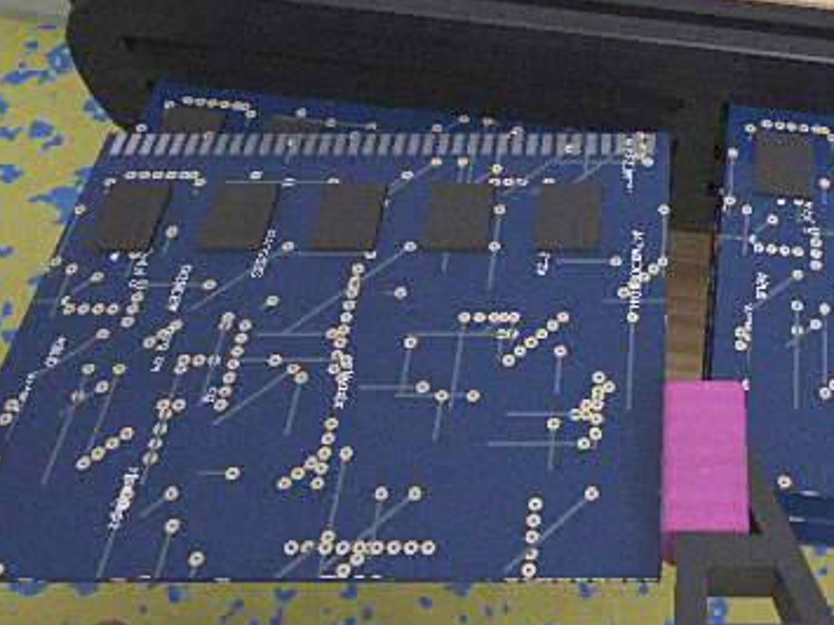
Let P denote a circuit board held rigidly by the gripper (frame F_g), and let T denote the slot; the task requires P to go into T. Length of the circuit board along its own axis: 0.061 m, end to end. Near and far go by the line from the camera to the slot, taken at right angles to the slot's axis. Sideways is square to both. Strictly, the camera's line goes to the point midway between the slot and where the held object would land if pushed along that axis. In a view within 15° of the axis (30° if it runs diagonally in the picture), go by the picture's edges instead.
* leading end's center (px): (390, 135)
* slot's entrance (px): (407, 76)
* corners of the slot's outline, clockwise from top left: (120, 35), (684, 98), (681, 116), (130, 54)
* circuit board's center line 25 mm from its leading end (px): (355, 285)
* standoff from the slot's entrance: 10 mm
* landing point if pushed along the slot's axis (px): (407, 78)
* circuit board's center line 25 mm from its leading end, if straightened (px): (345, 292)
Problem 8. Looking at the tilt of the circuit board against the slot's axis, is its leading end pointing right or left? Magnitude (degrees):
2.0° left
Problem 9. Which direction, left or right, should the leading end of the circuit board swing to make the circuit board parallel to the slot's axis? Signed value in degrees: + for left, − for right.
-2.0
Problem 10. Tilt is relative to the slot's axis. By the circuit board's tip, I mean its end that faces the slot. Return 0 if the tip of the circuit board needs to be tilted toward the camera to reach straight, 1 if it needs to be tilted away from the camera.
0
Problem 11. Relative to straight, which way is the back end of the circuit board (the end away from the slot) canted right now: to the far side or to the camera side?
Camera side
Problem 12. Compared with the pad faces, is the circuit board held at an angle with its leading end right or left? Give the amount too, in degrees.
0.0°
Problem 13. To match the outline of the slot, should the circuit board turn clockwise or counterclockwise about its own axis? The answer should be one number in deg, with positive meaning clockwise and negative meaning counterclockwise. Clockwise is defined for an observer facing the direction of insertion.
+5.5
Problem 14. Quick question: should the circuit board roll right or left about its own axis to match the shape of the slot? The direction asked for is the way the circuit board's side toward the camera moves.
right
